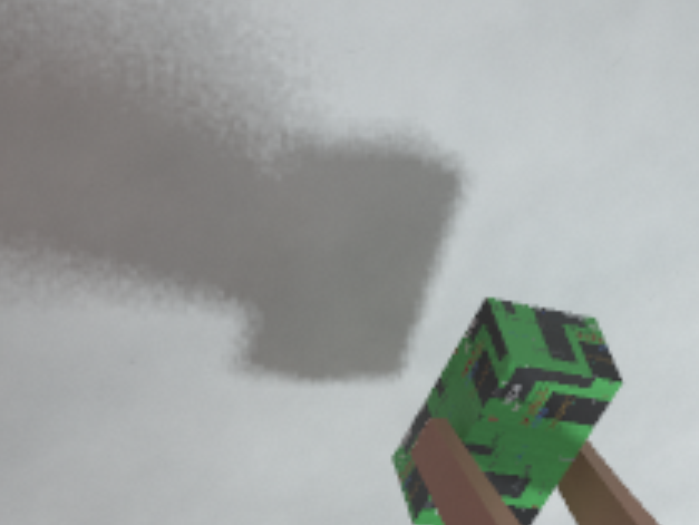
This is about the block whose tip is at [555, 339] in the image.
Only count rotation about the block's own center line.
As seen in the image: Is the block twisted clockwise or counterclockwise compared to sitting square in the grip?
clockwise

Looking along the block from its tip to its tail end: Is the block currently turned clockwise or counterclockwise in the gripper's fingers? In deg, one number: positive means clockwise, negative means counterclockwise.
13

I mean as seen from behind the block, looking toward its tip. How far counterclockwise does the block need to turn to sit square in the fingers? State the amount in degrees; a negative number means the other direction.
-13
